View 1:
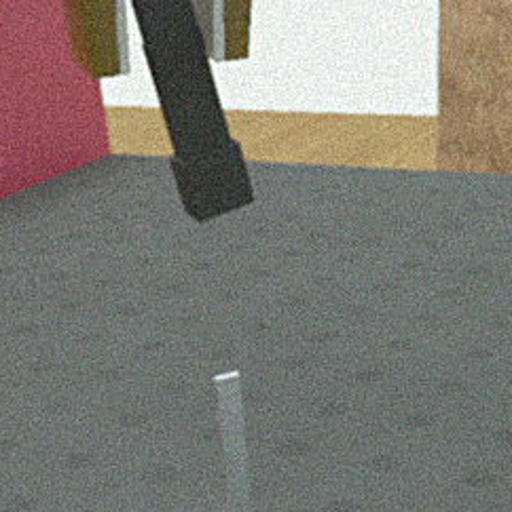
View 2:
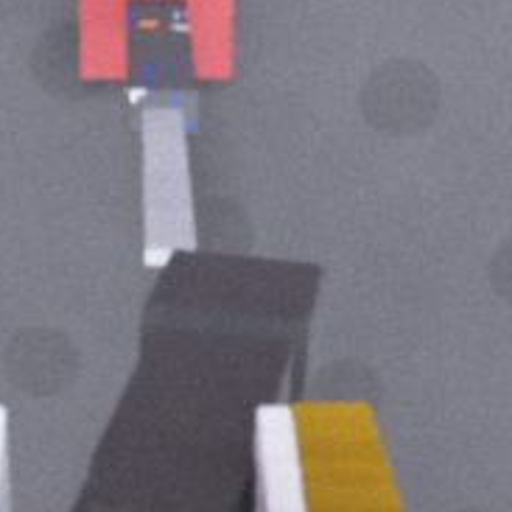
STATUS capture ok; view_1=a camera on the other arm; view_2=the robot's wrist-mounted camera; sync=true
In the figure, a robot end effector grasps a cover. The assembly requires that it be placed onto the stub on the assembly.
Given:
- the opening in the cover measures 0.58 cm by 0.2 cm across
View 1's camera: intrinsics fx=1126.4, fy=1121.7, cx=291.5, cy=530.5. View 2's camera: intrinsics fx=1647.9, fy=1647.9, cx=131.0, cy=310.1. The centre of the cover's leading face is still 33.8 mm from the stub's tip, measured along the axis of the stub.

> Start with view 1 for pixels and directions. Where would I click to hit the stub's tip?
(226,375)

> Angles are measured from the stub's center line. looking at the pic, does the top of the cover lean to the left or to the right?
left

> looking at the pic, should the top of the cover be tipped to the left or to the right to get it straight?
right

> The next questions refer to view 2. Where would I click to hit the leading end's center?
(244,306)

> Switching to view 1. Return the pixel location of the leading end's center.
(220,207)

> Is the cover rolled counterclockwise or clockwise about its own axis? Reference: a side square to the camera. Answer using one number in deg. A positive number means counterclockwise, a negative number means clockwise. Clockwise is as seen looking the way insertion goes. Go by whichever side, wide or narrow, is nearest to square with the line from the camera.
16

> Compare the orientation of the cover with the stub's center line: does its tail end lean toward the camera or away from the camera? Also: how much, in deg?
5° toward

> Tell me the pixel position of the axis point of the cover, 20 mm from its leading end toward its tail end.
(192,112)

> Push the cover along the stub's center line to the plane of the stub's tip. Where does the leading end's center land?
(234,358)

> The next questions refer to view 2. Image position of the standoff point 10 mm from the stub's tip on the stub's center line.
(173,292)

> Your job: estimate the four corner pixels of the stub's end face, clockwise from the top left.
(145,250), (196,250), (196,264), (145,264)

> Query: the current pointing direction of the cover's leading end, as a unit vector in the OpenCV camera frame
[0.20, -0.38, 0.90]

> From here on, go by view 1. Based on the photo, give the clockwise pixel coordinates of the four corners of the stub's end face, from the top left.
(213,377), (236,371), (239,374), (216,379)

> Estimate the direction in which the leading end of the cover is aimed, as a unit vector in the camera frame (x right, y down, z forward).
[0.24, 0.78, 0.58]

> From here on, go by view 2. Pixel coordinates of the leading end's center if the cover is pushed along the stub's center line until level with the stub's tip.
(223,182)

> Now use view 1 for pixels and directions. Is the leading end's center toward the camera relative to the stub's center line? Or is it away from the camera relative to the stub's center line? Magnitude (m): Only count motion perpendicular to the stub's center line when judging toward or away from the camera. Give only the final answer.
0.0097 m away

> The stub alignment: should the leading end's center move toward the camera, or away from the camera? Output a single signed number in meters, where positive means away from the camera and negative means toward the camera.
-0.0097

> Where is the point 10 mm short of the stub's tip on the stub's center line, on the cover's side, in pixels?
(222,332)

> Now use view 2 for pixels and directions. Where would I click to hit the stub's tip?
(171,257)

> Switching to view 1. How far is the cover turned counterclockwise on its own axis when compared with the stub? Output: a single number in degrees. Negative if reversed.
-2

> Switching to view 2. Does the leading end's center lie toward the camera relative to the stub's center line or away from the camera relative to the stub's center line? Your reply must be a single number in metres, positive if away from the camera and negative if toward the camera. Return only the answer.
-0.0076

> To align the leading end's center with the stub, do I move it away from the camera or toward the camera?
away
